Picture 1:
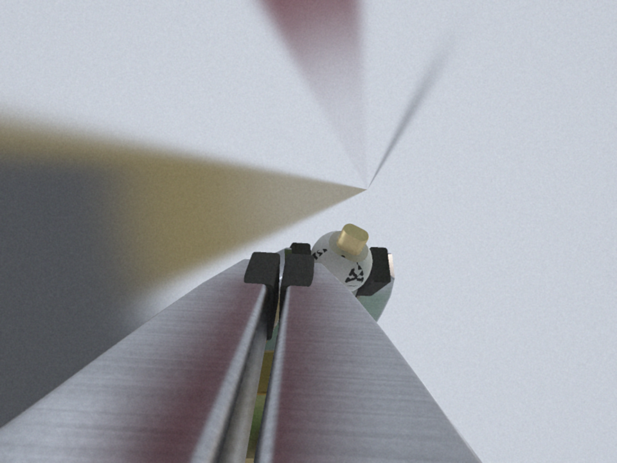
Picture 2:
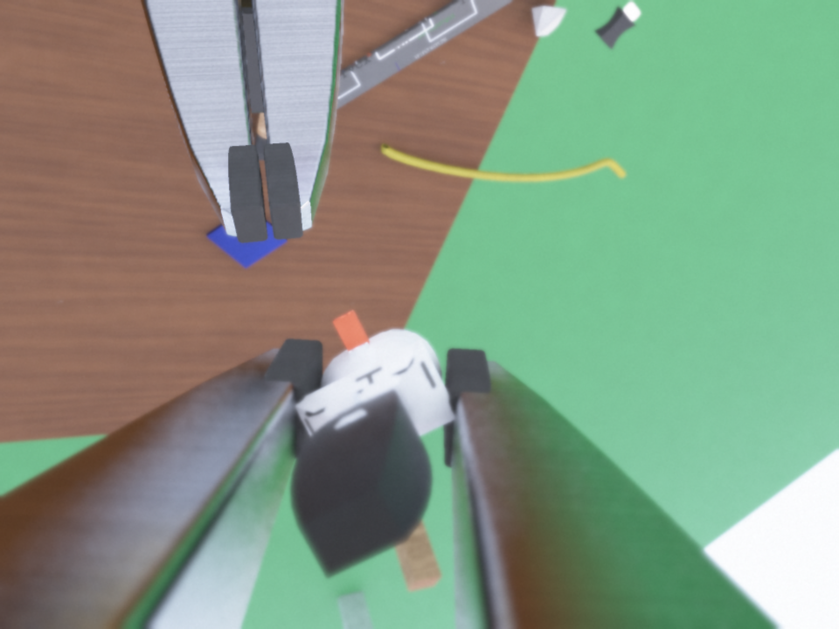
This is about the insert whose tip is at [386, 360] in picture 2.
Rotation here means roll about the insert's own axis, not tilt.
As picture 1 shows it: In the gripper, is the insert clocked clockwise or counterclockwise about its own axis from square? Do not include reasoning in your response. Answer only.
Clockwise
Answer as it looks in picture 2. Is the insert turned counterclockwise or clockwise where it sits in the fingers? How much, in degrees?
Counterclockwise, 29.7°
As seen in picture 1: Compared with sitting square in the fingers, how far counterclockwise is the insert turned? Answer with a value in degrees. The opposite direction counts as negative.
-29.7
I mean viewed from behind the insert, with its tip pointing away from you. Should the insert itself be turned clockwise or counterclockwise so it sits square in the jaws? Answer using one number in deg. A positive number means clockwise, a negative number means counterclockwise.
29.7
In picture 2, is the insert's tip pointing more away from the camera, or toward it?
Away
